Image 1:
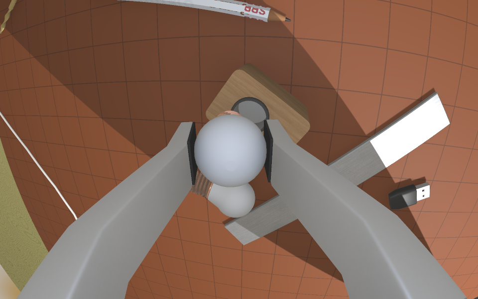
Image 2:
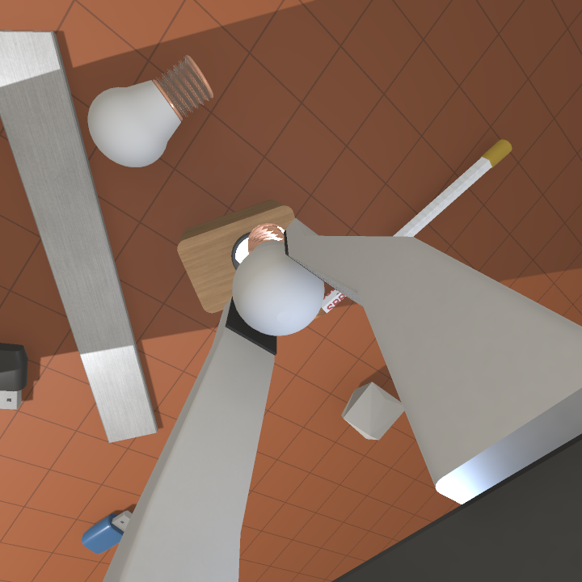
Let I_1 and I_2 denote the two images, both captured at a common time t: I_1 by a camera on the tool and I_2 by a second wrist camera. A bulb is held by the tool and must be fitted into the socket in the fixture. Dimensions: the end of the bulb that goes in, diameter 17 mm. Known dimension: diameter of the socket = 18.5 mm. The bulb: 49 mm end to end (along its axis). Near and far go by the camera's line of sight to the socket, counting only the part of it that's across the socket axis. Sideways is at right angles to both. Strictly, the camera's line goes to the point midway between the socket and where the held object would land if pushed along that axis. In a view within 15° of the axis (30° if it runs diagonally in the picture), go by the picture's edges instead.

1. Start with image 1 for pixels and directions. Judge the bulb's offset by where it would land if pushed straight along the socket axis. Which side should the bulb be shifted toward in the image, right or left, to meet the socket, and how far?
Right, 6.7 mm
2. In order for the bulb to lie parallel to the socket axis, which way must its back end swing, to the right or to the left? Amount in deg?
10 degrees left
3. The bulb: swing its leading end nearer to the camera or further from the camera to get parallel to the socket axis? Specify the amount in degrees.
10 degrees nearer
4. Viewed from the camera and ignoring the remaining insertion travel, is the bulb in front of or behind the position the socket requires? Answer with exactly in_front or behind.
behind
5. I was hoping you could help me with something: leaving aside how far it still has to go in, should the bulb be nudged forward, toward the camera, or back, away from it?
forward
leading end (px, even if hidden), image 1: [229, 125]
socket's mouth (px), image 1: [249, 117]
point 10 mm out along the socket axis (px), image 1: [246, 123]
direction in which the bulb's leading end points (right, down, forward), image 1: [-0.04, -0.36, 0.93]
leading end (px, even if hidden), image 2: [268, 241]
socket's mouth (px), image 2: [257, 257]
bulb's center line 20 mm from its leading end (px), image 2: [273, 266]
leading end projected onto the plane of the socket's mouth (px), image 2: [264, 237]
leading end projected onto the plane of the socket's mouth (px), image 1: [233, 120]
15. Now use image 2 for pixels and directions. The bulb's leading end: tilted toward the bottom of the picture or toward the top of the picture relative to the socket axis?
up
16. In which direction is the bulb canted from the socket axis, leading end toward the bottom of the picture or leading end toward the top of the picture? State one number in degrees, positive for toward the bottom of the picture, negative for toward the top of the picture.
-13
